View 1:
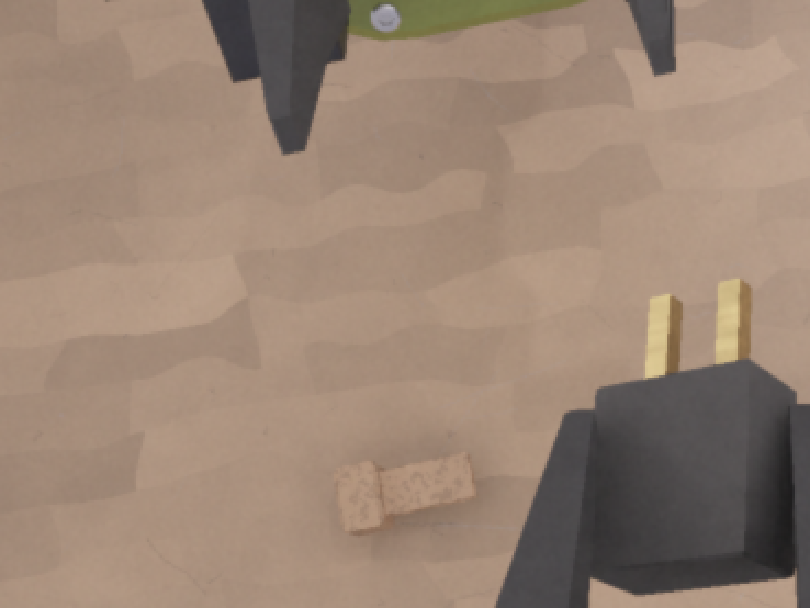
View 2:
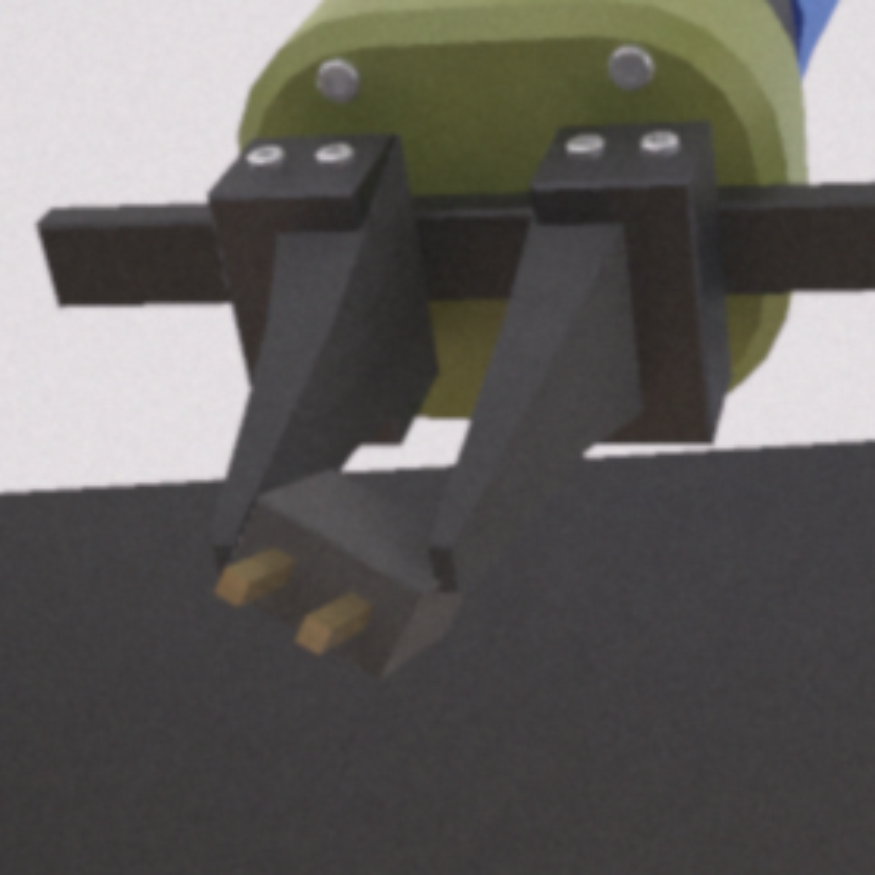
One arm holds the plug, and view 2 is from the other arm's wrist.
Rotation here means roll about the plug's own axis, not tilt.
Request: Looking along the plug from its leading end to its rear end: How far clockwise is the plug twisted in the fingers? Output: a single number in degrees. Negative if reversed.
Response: 29
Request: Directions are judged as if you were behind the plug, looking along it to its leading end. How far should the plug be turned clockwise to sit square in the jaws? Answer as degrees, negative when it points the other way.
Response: 29
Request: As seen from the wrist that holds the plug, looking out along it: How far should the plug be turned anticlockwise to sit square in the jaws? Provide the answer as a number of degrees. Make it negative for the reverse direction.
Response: -29
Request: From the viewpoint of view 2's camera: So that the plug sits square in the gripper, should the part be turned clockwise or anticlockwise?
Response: Anticlockwise
